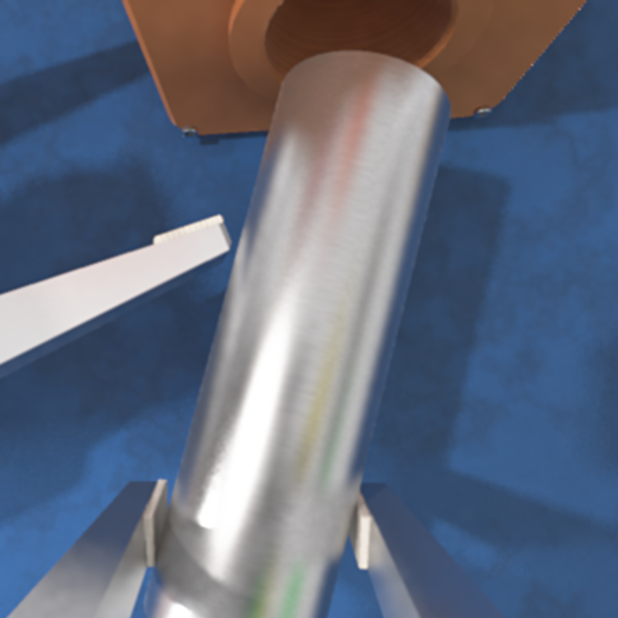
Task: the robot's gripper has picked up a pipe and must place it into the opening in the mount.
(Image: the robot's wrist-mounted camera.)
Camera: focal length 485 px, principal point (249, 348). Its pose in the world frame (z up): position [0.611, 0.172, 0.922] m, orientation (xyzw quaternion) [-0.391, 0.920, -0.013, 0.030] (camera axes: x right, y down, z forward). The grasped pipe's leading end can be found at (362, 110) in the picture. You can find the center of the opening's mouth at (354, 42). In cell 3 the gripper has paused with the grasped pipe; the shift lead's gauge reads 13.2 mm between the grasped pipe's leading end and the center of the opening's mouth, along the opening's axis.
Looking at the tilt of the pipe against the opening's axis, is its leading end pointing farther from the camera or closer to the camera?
Farther
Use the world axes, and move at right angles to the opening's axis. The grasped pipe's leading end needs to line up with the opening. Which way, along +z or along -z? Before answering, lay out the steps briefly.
Move right ≈ -0.7 mm, along [-0.65, -0.74, 0.21]
Move farther from the camera ≈ -5.5 mm, along [-0.14, -0.16, -0.98]
z: -0.7 × 0.21 + -5.5 × -0.98 = 5.2 mm
So: +z
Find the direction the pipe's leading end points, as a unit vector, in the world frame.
[0.52, -0.85, -0.02]
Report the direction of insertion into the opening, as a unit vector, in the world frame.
[0.75, -0.66, 0.00]
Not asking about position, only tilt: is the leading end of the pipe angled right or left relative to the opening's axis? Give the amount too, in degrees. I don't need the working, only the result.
17 deg right
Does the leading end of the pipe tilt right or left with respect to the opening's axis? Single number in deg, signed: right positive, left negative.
17
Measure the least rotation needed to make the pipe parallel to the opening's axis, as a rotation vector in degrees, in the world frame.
[-1, -1, 17]
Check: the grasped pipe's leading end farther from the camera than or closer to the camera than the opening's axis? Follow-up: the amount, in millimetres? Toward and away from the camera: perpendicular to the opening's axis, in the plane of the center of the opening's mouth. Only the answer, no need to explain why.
5.5 mm farther
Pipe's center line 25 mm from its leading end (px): (336, 210)
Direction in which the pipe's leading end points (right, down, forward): [0.25, -0.97, 0.05]
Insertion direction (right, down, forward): [-0.05, -1.00, 0.05]
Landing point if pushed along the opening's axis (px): (358, 56)
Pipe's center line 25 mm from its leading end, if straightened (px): (368, 214)
